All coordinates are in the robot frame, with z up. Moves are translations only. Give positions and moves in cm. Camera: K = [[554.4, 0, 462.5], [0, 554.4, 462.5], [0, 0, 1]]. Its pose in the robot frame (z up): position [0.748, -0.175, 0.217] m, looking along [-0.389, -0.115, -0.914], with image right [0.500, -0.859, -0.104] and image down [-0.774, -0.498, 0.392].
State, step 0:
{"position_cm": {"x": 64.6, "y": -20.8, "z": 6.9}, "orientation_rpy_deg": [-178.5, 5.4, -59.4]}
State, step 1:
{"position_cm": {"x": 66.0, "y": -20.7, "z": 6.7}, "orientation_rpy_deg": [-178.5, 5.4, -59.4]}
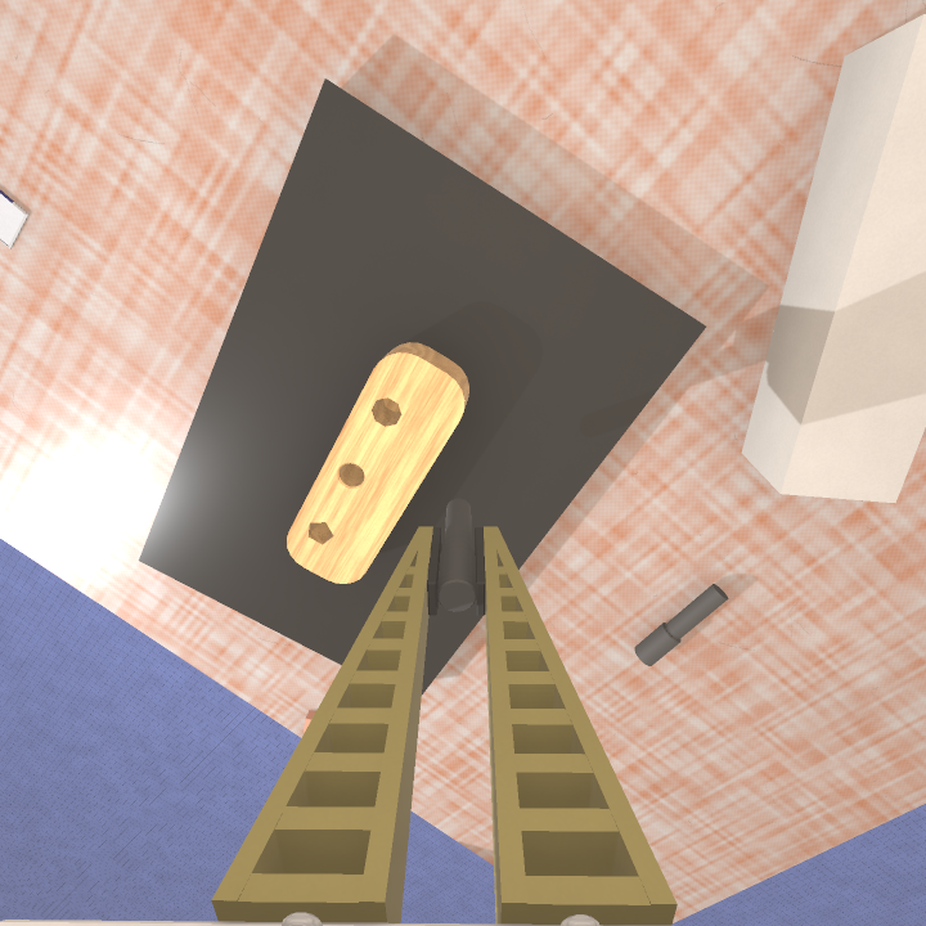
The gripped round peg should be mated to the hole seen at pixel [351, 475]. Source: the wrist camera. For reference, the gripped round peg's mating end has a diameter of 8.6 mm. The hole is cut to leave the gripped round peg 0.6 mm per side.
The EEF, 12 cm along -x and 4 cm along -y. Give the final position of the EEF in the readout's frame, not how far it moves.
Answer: {"x": 54.0, "y": -24.7, "z": 6.7}
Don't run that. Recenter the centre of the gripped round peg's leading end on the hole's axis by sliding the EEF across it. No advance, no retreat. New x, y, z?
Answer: {"x": 64.3, "y": -16.8, "z": 6.7}
